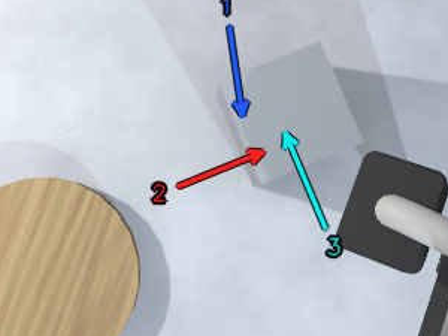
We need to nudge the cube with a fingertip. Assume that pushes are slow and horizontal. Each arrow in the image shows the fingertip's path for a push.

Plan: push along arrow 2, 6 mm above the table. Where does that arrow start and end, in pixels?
From (178, 186) to (262, 152)

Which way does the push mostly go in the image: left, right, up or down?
right

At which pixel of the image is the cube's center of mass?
(284, 118)

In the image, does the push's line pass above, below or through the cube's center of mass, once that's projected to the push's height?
Below it

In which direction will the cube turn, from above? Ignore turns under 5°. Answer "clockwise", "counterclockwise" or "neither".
counterclockwise
